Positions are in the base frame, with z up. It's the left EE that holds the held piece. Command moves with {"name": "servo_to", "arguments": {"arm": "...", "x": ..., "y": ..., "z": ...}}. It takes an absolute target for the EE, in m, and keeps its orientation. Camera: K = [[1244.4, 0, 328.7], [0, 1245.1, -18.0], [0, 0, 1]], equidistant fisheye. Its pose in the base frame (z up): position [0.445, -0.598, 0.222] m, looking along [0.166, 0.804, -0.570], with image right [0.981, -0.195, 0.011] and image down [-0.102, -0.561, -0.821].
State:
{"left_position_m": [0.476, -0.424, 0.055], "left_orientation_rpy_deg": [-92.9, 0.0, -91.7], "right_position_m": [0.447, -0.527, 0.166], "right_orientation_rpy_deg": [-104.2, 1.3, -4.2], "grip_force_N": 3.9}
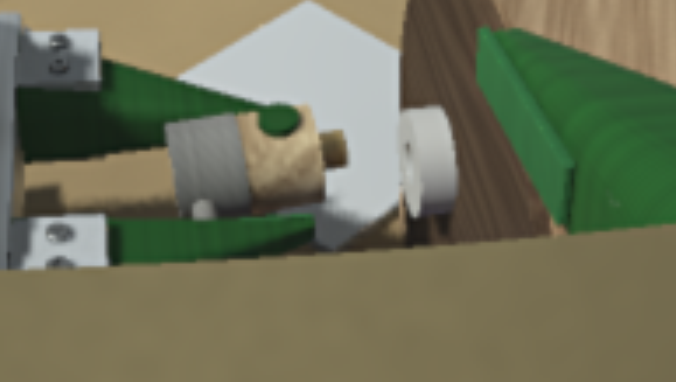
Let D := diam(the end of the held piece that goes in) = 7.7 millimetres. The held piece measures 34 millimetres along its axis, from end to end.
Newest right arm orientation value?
[-104.2, 1.3, -4.2]
